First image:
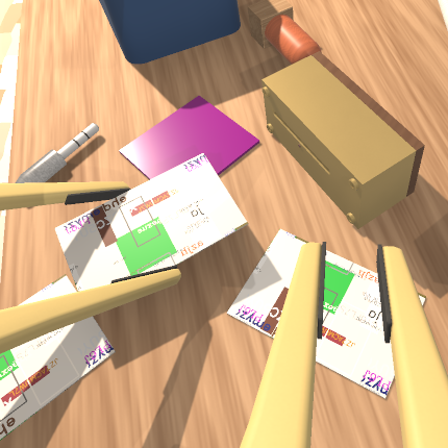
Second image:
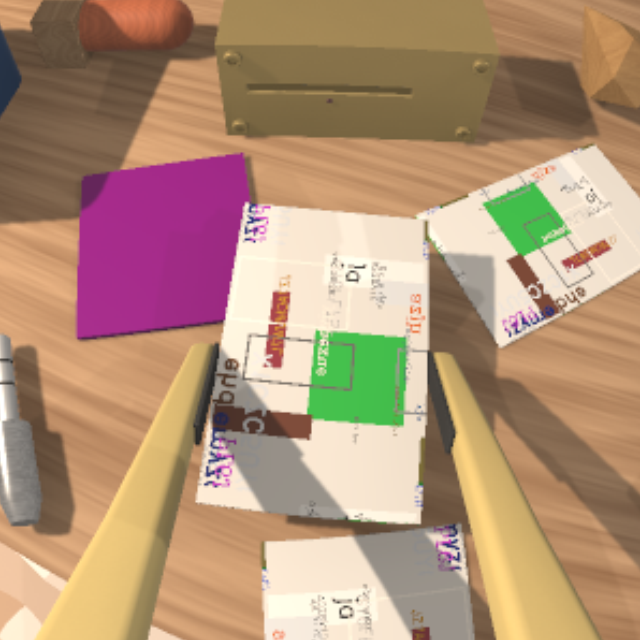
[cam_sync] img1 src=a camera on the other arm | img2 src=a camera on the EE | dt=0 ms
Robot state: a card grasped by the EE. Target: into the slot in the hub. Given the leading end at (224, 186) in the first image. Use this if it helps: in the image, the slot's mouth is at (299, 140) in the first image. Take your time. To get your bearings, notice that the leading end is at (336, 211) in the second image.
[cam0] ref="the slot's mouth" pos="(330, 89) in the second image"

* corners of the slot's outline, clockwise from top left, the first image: (272, 109), (328, 170), (328, 173), (273, 113)
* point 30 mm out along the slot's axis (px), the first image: (255, 164)
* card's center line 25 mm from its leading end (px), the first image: (182, 209)
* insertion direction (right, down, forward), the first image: [0.81, -0.46, 0.37]
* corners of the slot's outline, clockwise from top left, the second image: (247, 84), (412, 89), (410, 95), (248, 91)
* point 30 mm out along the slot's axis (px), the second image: (329, 155)
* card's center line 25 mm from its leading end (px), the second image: (330, 288)
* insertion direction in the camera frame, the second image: [0.06, -0.82, 0.56]
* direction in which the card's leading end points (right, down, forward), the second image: [0.12, -0.85, 0.52]
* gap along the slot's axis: 50.9 mm
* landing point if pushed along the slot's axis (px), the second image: (336, 91)
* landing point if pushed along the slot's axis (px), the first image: (301, 143)
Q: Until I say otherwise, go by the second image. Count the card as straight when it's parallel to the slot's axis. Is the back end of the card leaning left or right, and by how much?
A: Left, 4°
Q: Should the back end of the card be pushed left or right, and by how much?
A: Right, 4°
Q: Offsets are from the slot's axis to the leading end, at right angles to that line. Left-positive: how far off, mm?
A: -2.1 mm
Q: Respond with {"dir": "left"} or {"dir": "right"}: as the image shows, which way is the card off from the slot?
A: {"dir": "right"}
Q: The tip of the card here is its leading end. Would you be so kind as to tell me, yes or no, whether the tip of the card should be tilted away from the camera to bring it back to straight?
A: Yes
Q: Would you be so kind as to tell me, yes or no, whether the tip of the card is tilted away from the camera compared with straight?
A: No
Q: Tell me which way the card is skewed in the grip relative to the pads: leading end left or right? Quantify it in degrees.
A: 3° right
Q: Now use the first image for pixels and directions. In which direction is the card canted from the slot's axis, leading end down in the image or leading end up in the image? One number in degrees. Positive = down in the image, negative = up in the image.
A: 1
